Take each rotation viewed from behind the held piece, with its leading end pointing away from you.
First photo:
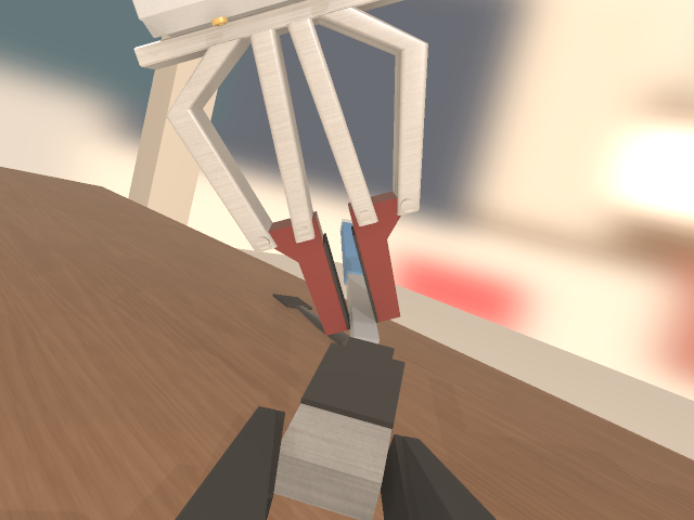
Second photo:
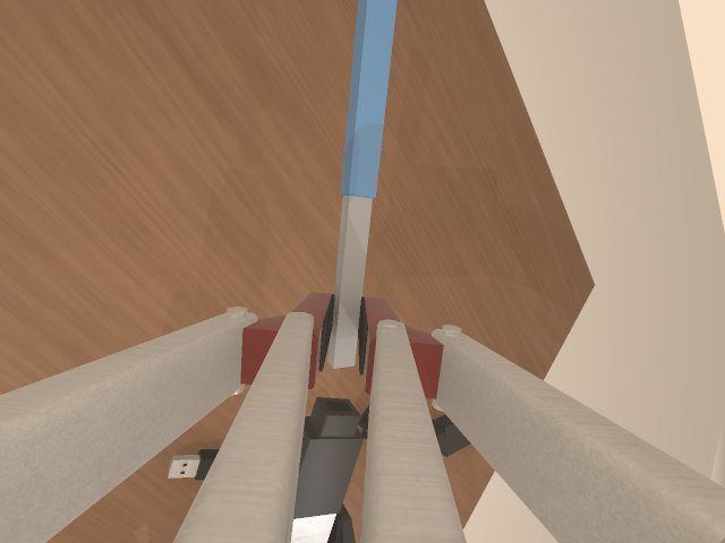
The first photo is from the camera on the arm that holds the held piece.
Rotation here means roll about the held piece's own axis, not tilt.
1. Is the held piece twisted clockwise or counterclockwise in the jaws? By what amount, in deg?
Counterclockwise, 5°
